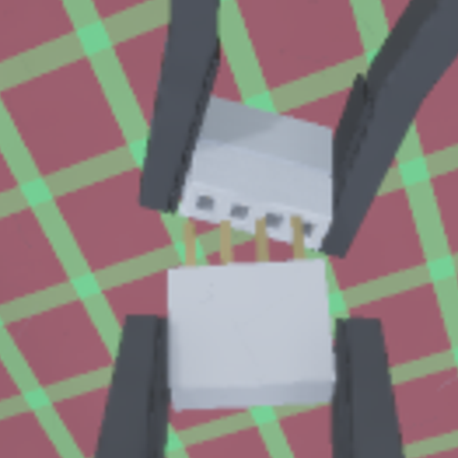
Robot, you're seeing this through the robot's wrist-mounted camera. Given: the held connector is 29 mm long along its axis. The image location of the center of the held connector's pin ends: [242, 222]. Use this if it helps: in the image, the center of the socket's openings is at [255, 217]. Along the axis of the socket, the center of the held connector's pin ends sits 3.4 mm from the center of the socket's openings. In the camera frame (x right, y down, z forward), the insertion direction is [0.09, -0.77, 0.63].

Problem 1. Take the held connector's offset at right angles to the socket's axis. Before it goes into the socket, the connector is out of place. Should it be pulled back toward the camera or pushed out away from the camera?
Pushed out
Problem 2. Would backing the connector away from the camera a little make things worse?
No
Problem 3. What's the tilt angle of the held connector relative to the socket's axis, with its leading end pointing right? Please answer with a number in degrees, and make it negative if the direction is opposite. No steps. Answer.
-5
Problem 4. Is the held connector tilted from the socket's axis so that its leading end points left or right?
Left
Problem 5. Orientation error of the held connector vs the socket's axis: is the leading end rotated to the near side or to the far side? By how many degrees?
Near side, 13 degrees
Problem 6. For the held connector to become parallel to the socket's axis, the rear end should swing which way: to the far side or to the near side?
Near side
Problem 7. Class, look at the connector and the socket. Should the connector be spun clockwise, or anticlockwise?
clockwise
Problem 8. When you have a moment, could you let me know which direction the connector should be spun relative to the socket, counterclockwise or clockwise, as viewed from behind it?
Clockwise
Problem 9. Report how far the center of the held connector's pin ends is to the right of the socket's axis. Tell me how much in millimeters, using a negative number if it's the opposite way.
-1.9
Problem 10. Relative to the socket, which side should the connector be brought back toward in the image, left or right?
Right
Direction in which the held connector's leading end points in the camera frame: [-0.01, -0.90, 0.44]
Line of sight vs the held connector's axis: 52 degrees
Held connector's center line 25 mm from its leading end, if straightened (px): [234, 345]
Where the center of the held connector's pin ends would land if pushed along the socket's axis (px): [243, 207]
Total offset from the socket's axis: 2.6 mm
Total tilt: 14 degrees
